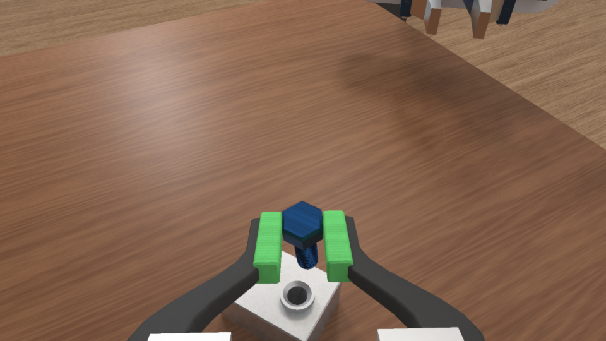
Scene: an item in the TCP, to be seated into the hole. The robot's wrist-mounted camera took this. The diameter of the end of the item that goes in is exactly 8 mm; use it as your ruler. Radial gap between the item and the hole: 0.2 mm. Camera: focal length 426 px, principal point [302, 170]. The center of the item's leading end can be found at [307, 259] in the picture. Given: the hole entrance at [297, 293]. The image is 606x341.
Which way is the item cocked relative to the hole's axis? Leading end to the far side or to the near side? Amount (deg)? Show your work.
If it were straight, the item would be seen about 34° from end-on
It's seen about 23° from end-on
Its upper end leans 34 - 23 = 11° to the near side, so its leading end points to the far side
So: 11° to the far side
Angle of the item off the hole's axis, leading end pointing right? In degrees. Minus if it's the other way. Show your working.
Leading end at [307, 259]
30 mm back along its center line: [302, 220]
If it were straight, that would be at [309, 206]
The difference has a component of 7.2 px left
At about 3.18 px/mm, that's 7.2 / 3.18 = 2.3 mm
Its upper end leans asin(2.3 / 30) = 4° that way, so its leading end points right
So: +4
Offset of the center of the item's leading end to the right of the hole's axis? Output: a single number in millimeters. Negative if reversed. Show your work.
Leading end at [307, 259], hole at [297, 293]
Gap along the axis ≈ 24.0 mm
Pushed straight in, it lands at [306, 293]
Its miss has a component of 9.1 px right
Scale that way ≈ 2.45 px/mm
Offset = 9.1 / 2.45 = 3.7 mm
So: +3.7
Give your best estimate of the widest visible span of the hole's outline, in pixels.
21
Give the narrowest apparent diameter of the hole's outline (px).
19
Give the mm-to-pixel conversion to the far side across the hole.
2.2
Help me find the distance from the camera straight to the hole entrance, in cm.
18.0 cm
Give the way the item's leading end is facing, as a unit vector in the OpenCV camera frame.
[0.07, 0.57, 0.82]
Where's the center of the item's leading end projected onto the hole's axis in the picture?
[297, 260]
